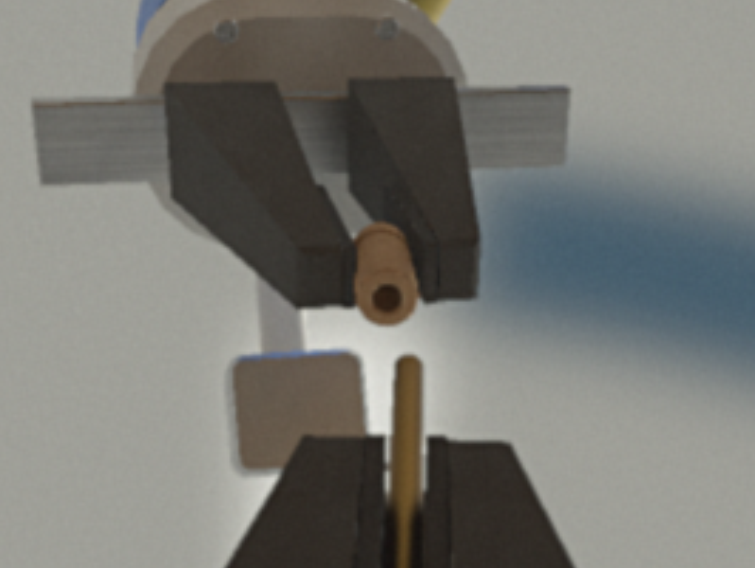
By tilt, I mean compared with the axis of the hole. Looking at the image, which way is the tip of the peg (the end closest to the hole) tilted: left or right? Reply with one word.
right

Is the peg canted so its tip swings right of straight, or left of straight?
Right

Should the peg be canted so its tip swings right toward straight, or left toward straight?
Left

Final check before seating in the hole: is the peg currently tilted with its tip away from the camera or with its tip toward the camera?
It is tilted with its tip 4° toward the camera.

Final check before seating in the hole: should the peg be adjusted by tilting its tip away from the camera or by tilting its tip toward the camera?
It should be adjusted by tilting its tip 4° away from the camera.

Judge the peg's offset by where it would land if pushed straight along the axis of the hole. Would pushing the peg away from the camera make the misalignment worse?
Yes

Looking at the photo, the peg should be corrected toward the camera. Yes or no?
Yes

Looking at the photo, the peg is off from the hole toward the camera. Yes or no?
No

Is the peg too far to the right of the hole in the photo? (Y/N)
Y
